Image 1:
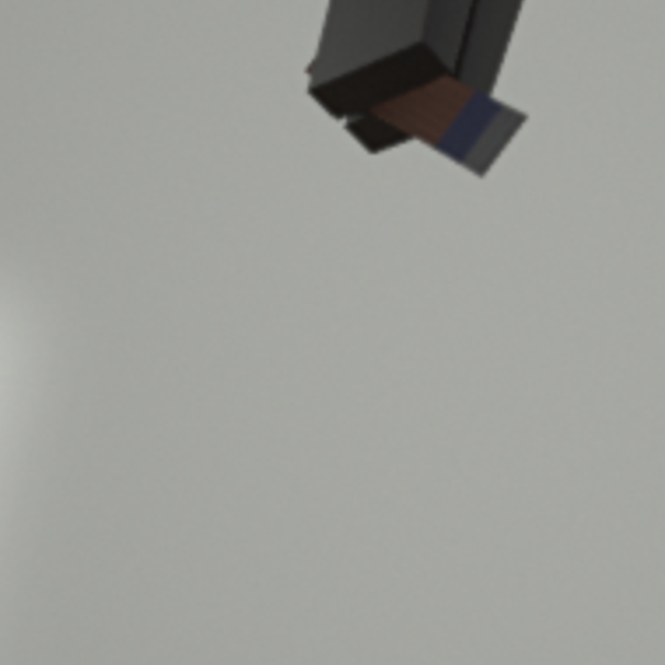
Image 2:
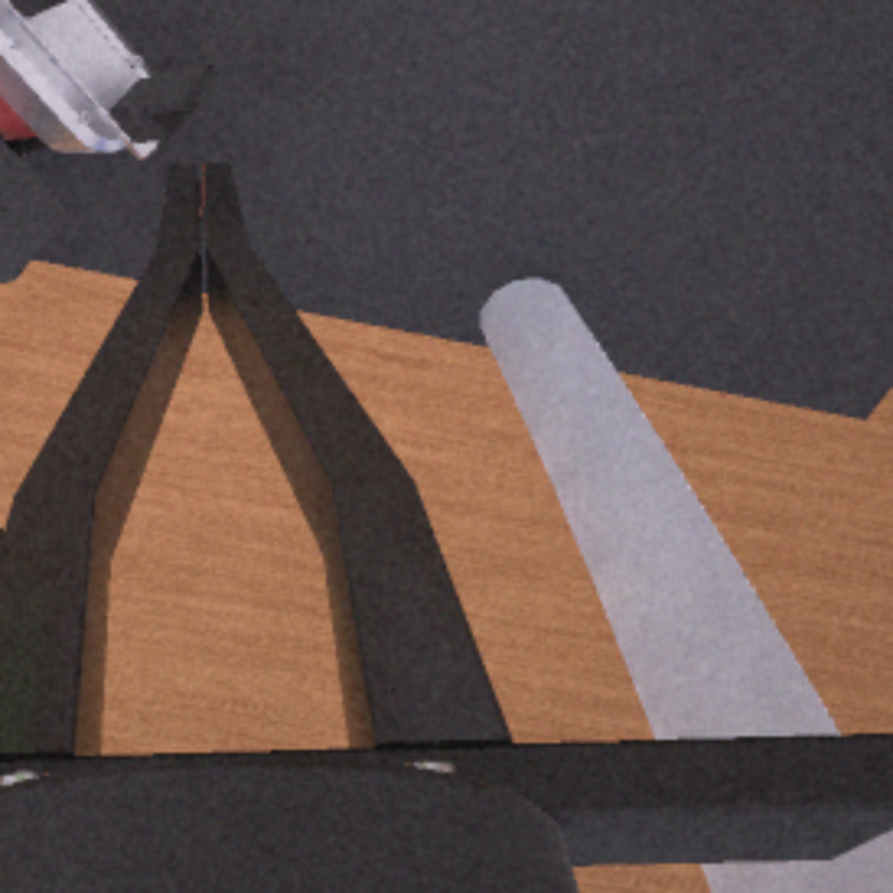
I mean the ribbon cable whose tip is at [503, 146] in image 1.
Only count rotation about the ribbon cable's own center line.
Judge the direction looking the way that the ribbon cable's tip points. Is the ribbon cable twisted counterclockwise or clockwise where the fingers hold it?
Clockwise

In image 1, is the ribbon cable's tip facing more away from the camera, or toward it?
Toward

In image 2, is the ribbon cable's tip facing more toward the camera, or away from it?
Away
